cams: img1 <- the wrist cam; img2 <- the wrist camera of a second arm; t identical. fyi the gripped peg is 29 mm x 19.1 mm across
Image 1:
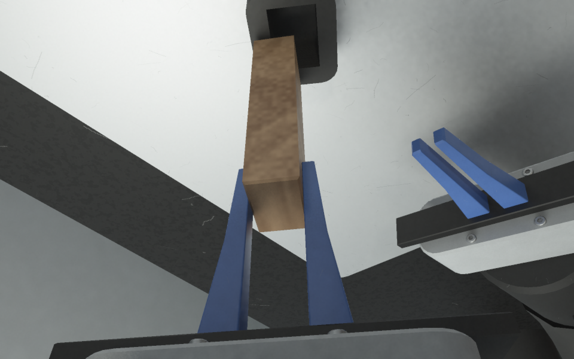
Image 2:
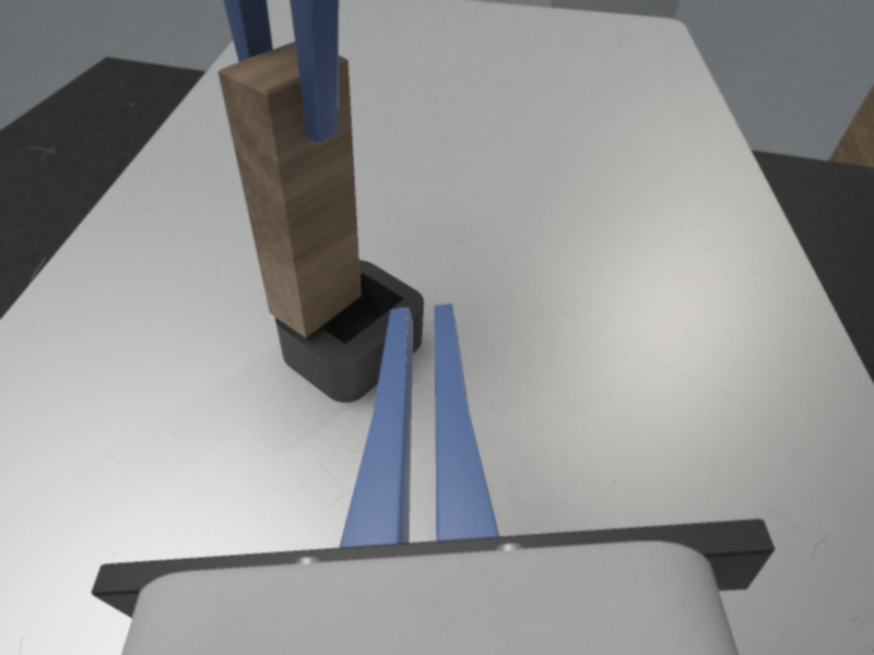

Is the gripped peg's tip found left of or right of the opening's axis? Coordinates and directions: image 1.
left

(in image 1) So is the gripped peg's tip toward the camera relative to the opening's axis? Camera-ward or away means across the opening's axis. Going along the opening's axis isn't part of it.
no

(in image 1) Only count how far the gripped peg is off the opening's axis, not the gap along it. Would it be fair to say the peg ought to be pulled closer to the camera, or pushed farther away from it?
pulled

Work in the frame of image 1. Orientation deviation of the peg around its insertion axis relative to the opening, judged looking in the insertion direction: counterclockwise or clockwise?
counterclockwise

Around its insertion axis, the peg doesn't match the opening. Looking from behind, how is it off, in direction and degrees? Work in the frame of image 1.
Counter-clockwise by 2°
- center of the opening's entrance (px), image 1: [294, 39]
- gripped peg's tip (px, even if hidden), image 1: [278, 63]
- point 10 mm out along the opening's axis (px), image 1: [295, 50]
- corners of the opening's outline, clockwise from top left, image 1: [266, 9], [315, 3], [319, 66], [275, 71]
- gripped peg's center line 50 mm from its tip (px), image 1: [278, 130]
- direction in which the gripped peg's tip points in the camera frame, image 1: [-0.01, -0.74, 0.67]
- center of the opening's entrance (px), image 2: [354, 306]
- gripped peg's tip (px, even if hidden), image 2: [316, 305]
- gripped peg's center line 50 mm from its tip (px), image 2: [301, 193]
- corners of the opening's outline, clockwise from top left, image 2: [302, 314], [362, 272], [404, 298], [345, 344]
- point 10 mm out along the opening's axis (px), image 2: [353, 287]
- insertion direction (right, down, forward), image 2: [-0.05, 0.69, 0.73]
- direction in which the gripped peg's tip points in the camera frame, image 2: [-0.05, 0.69, 0.73]
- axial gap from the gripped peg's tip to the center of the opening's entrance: 2 mm
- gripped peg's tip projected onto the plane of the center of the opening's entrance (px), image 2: [317, 309]
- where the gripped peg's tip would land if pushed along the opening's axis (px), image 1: [278, 61]
